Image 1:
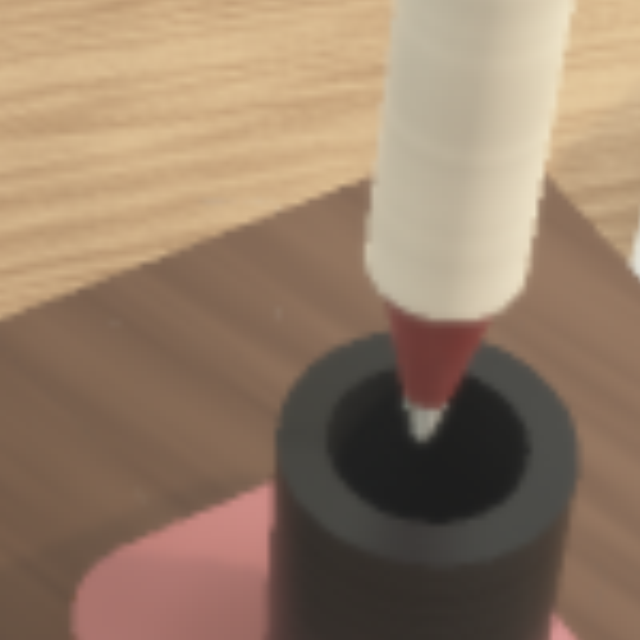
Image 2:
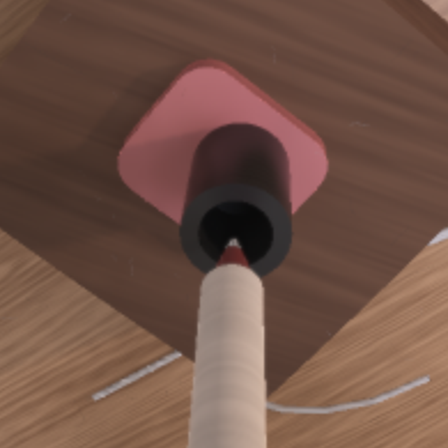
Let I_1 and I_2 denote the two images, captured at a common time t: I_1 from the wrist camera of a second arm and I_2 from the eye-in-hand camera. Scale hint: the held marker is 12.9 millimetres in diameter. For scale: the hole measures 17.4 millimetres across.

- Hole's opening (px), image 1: (427, 442)
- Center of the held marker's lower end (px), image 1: (421, 433)
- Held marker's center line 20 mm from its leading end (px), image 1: (444, 271)
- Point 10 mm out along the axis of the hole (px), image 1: (436, 363)
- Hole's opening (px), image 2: (235, 234)
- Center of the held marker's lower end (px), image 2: (233, 241)
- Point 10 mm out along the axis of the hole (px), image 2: (234, 256)
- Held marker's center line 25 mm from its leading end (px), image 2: (231, 300)
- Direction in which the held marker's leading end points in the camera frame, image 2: [0.00, -0.36, 0.93]
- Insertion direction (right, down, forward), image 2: [0.02, -0.36, 0.93]
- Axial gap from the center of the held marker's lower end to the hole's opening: 1.8 mm
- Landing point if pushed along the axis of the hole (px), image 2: (233, 237)
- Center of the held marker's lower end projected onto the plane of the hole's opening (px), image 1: (419, 447)
